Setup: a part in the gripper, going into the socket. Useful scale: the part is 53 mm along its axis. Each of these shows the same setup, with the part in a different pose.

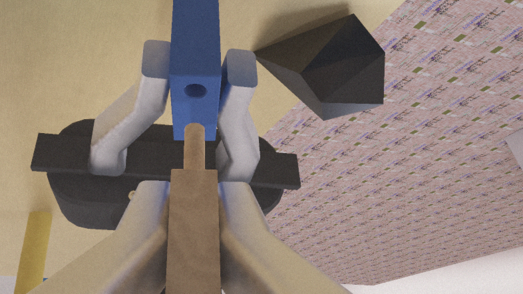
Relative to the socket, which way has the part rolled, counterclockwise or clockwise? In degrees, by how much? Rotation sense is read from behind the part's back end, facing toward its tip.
0 degrees
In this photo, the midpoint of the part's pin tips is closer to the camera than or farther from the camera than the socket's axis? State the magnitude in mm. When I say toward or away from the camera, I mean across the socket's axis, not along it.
0.0 mm
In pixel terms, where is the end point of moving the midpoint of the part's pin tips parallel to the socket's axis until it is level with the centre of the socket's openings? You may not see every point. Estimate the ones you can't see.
(194, 112)

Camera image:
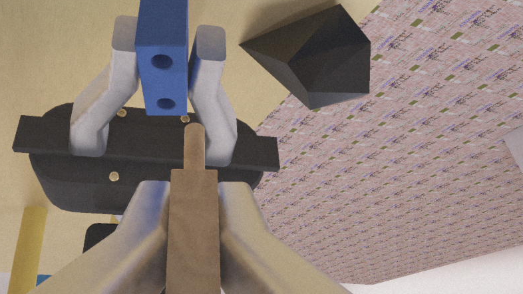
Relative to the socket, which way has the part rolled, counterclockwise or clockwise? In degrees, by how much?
0 degrees
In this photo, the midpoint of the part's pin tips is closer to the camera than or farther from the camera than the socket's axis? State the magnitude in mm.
farther, 2.3 mm
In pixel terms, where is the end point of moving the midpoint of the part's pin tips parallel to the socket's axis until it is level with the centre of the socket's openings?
(195, 90)

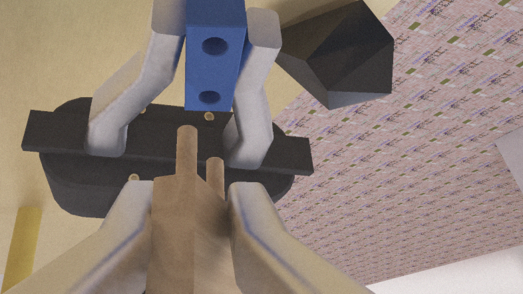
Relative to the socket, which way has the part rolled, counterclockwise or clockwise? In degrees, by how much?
counterclockwise, 24 degrees
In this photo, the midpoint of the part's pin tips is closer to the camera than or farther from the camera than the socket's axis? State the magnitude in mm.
farther, 17.3 mm
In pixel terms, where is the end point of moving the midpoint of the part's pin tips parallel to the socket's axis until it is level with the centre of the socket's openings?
(202, 110)

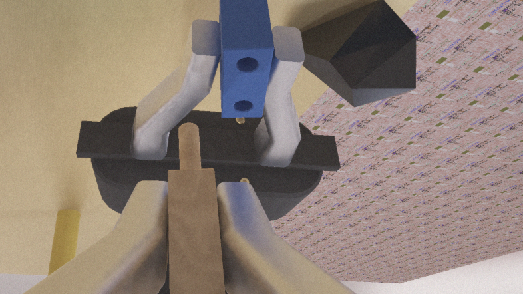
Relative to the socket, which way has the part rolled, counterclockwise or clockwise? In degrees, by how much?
clockwise, 3 degrees
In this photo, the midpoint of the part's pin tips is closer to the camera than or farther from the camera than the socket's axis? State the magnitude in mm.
farther, 0.3 mm
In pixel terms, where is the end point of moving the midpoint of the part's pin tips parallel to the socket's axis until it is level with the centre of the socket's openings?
(189, 89)

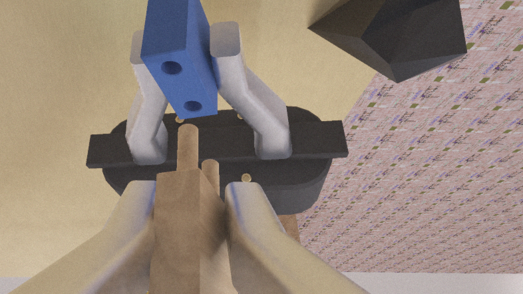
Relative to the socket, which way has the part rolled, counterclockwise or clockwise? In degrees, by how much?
0 degrees
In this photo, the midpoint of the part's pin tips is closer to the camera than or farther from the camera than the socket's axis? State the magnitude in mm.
closer, 1.8 mm
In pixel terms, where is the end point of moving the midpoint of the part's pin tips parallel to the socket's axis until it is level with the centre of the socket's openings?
(201, 86)

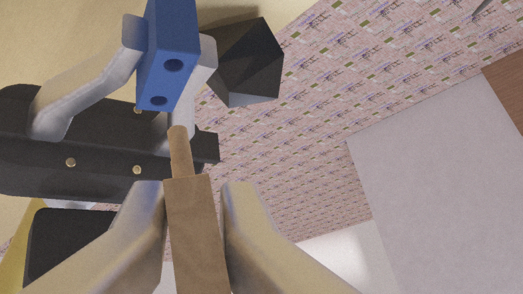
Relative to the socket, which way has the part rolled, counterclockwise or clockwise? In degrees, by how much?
counterclockwise, 17 degrees
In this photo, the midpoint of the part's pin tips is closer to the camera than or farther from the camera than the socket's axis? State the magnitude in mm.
closer, 9.5 mm
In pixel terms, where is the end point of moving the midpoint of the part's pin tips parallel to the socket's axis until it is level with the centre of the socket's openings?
(173, 67)

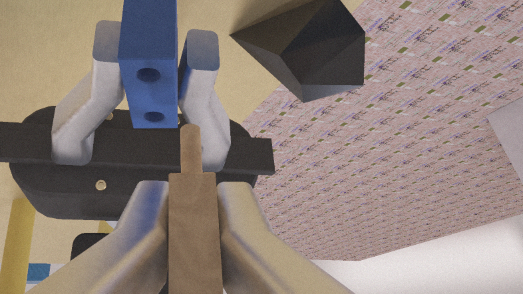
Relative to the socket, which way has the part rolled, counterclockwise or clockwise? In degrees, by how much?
counterclockwise, 1 degree
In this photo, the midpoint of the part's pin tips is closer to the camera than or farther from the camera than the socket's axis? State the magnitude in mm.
farther, 7.9 mm
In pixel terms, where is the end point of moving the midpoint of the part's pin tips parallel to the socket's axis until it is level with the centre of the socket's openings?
(190, 113)

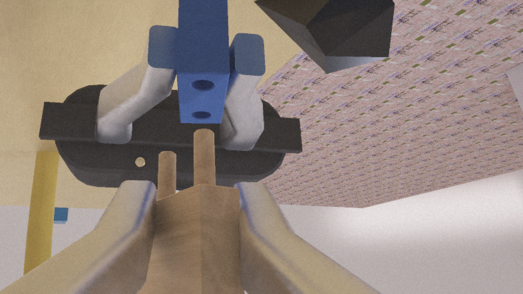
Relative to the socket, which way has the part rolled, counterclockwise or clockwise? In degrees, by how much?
clockwise, 29 degrees
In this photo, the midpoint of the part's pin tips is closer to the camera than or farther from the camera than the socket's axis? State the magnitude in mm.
closer, 4.3 mm
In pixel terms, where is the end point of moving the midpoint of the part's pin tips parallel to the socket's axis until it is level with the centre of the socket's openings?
(185, 95)
